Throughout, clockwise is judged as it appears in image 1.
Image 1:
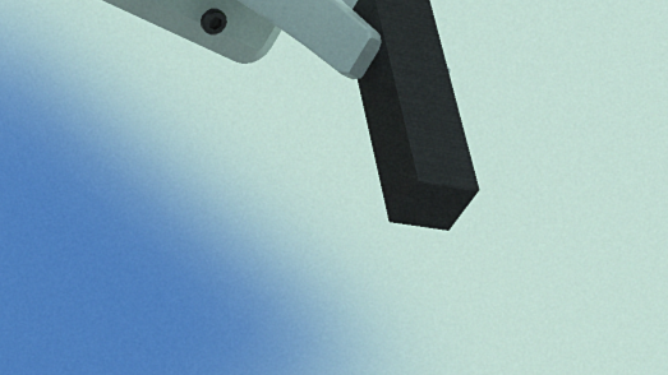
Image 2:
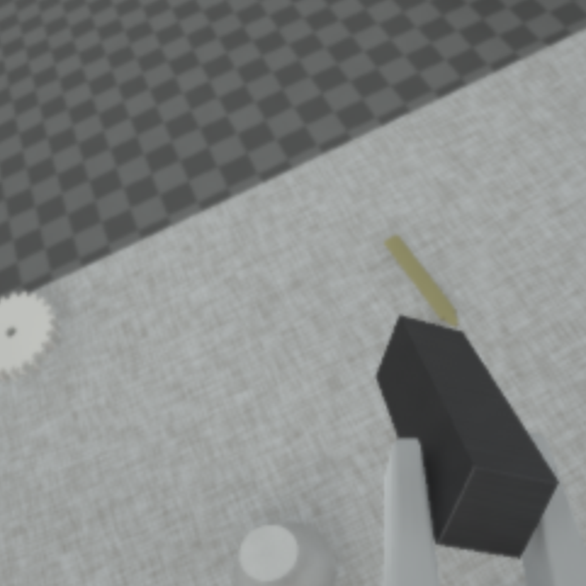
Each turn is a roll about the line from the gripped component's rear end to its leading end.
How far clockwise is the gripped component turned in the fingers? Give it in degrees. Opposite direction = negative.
-17
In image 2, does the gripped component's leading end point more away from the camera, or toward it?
Away
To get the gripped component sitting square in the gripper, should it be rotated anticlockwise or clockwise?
Clockwise
